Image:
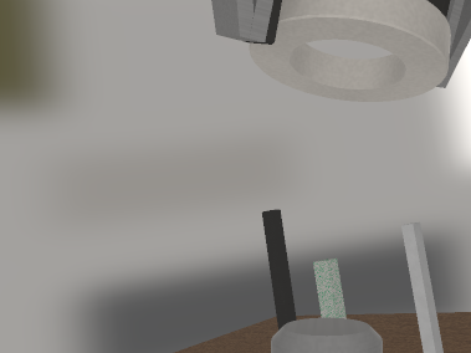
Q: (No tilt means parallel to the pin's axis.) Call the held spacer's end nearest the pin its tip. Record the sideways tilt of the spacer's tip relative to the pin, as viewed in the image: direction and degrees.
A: Left, 7.0°
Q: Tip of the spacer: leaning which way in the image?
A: Left
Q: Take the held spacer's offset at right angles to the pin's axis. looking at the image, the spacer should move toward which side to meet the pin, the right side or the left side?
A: the left side
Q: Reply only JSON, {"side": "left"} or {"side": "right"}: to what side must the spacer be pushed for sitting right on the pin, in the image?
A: {"side": "left"}
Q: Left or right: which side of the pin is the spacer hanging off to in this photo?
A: right
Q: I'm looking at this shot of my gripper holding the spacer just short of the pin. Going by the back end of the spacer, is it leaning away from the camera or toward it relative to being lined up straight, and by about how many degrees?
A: Away from the camera, 6.5°
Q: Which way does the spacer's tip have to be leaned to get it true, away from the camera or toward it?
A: Away
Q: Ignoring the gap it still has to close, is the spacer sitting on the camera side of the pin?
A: No
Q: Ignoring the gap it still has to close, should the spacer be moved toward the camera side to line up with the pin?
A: Yes
